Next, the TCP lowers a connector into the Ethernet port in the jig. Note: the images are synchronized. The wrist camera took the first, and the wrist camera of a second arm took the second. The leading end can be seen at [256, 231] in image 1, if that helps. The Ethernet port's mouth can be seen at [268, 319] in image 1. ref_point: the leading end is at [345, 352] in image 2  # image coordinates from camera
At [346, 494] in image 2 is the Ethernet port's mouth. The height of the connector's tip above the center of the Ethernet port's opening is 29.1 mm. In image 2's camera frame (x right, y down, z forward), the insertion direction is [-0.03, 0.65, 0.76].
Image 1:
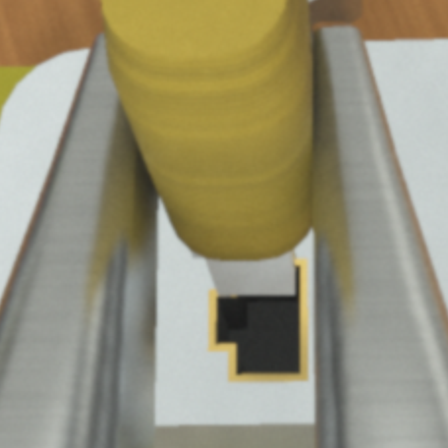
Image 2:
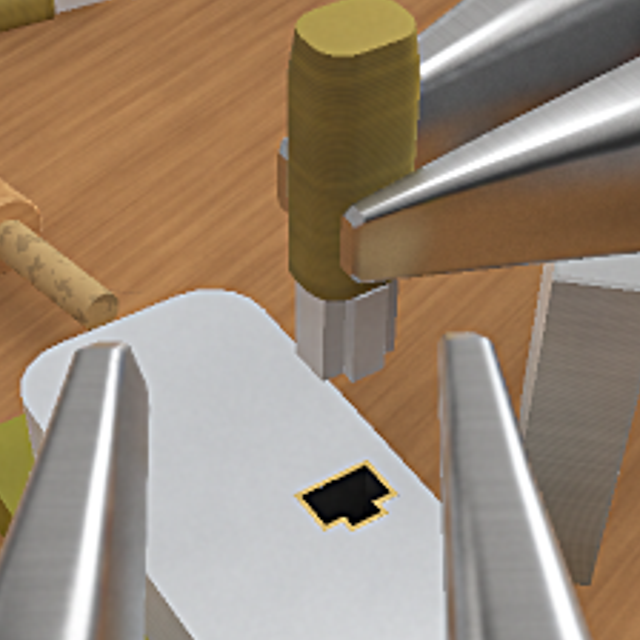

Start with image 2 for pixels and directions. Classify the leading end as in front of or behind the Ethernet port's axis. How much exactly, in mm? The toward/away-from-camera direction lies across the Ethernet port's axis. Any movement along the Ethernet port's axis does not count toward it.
behind, 0.4 mm

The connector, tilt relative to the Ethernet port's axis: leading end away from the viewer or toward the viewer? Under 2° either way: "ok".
ok

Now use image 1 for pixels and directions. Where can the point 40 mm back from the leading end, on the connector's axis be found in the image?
[212, 26]

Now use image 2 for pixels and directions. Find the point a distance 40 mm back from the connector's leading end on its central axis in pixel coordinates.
[353, 99]

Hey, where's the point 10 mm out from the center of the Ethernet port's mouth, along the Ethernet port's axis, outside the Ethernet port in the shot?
[347, 449]

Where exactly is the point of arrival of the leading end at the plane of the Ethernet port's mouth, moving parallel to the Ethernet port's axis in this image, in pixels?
[339, 492]

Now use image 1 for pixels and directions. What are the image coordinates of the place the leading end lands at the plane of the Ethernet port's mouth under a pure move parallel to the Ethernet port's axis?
[276, 314]

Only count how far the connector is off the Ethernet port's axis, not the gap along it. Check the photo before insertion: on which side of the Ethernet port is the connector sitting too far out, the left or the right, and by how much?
The right, 0.9 mm

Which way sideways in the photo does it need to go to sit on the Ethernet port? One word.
left
